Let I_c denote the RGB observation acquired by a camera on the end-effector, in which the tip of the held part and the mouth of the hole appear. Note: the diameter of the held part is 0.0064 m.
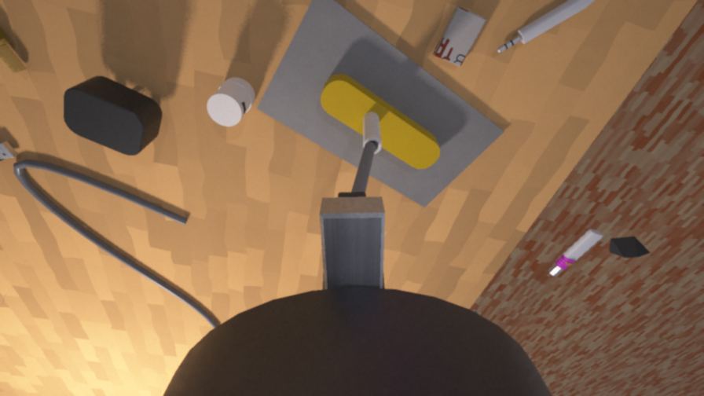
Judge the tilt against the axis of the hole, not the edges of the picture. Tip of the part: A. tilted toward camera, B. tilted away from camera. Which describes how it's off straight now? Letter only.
B

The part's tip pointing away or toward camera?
away

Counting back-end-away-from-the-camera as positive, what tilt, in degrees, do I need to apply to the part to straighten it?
2 degrees

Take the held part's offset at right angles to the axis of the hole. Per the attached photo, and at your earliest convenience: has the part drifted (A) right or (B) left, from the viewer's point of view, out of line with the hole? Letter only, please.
B

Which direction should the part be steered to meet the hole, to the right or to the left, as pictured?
It should be steered to the right.

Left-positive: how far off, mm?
2 mm

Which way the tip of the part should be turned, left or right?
It should be turned to the left.

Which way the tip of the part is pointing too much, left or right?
It points too much to the right.
